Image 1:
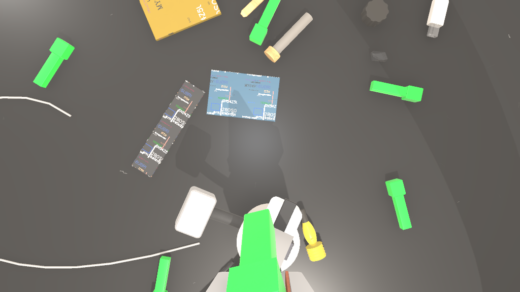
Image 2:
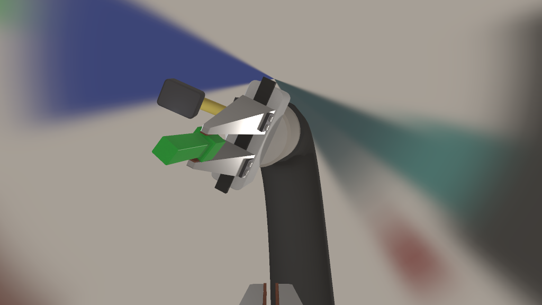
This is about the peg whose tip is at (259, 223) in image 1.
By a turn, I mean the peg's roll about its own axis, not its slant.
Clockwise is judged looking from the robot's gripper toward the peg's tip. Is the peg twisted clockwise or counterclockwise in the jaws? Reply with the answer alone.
counterclockwise

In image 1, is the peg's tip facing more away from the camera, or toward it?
away

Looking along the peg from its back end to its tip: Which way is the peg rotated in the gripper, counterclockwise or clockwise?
counterclockwise
